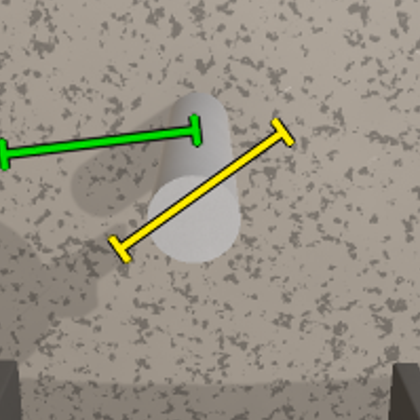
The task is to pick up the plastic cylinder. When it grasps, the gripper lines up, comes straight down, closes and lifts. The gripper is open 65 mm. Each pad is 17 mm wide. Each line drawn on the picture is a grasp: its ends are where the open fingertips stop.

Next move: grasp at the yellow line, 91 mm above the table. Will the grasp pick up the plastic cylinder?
Yes.
